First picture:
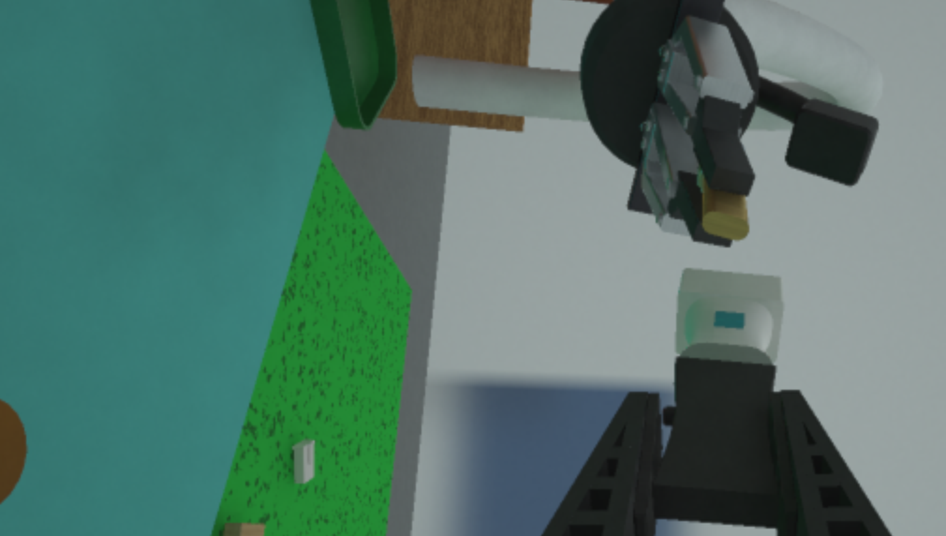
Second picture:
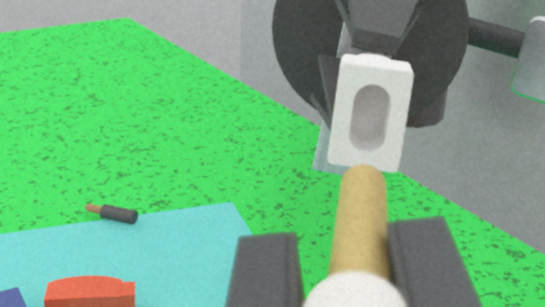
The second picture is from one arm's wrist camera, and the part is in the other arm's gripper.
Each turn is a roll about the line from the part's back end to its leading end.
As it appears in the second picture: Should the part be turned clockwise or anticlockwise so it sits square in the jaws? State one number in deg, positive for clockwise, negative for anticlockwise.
5

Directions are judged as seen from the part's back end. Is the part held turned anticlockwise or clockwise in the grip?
clockwise
